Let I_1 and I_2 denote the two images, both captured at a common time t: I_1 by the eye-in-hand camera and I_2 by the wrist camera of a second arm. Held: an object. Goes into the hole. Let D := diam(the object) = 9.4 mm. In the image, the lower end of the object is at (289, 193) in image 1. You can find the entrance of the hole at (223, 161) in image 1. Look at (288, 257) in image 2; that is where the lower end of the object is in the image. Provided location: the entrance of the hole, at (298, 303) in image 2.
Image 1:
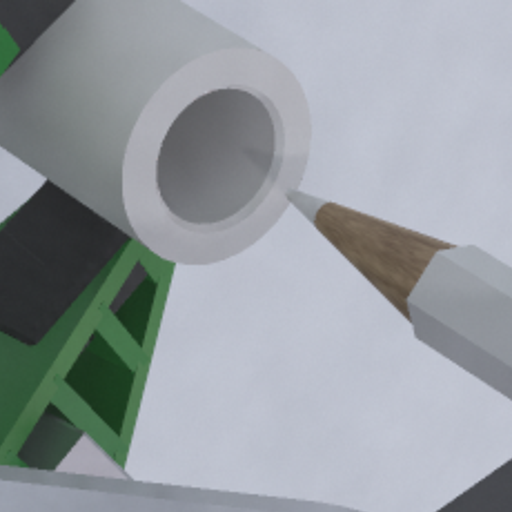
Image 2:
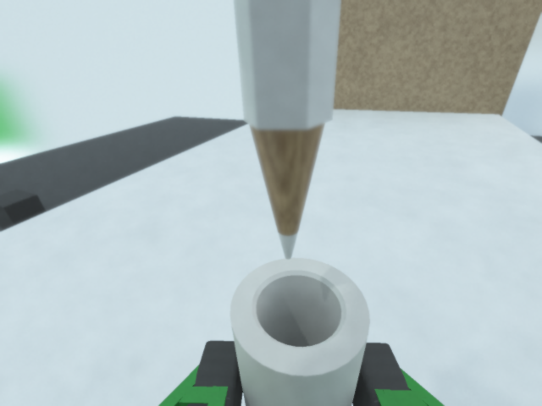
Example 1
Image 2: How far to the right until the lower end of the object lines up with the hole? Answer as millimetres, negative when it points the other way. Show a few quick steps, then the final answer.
Leading end at (288, 257), hole at (298, 303)
Gap along the axis ≈ 9.2 mm
Pushed straight in, it lands at (288, 301)
Its miss has a component of 9.6 px to the left
Scale that way ≈ 6.39 px/mm
Offset = 9.6 / 6.39 = 1.5 mm
So: 1.5
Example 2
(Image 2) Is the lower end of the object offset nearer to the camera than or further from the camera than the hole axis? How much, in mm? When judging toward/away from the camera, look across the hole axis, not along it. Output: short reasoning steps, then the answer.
Image 2: leading end at (288, 257), hole at (298, 303)
Image 1: leading end at (289, 193), hole at (223, 161)
Let g be the gap along the axis, d the offset away from image 2's camera, and s the offset to the right in image 2
s ≈ -1.5 mm
In image 2 it looks 6.0 mm out along the axis: 0.64 g + 0.77 d + 0.02 s = 6.0
In image 1 it looks -0.8 mm across the axis (down is positive): -0.91 d + 0.42 s = -0.8
Solving: g = 9.2 mm, d = 0.2 mm
So: 0.2 mm further
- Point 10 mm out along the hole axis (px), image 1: (299, 210)
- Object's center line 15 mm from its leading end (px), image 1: (412, 270)
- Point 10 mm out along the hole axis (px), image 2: (299, 253)
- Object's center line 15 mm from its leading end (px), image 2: (287, 153)
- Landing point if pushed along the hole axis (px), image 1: (218, 147)
